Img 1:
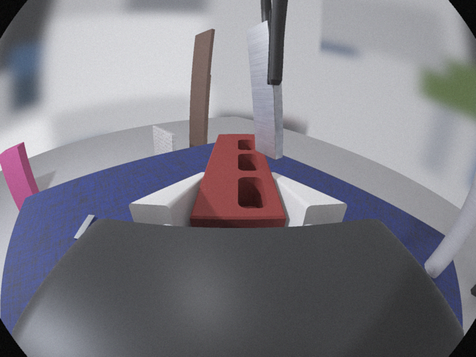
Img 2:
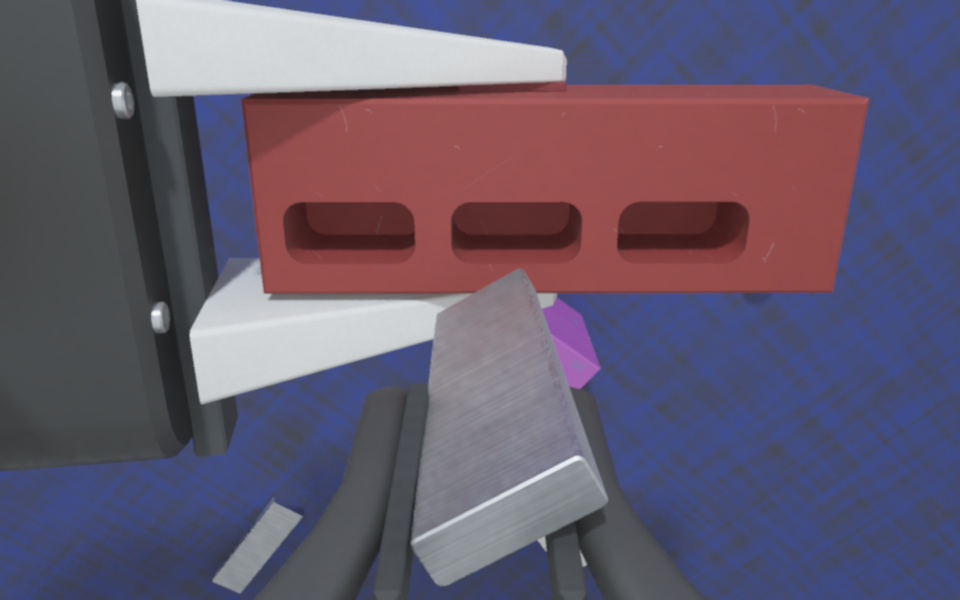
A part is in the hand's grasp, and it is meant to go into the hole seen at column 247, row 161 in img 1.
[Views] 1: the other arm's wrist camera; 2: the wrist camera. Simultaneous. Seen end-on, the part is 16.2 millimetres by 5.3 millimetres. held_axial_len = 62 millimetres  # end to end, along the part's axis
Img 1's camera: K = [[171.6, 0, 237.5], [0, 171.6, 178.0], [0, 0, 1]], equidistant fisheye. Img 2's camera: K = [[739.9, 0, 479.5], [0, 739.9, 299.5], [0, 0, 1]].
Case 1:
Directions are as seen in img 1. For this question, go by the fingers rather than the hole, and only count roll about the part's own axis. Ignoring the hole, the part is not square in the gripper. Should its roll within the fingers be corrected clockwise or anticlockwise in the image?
Clockwise
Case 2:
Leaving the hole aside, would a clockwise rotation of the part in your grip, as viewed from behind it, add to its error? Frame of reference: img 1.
No
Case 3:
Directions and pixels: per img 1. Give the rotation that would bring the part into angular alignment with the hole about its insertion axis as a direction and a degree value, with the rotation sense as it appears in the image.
clockwise 30 deg
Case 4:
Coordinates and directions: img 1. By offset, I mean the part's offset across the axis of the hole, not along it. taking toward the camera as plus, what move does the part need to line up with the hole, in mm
-3.8 mm
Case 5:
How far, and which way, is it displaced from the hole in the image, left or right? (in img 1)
10.5 mm right
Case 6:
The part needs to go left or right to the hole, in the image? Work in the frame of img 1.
Left
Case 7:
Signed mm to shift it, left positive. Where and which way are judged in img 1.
10.5 mm
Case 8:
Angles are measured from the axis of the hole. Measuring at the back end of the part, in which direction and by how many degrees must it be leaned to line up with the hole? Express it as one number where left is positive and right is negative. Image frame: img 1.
-5°
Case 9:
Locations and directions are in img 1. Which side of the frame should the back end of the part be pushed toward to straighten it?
Right
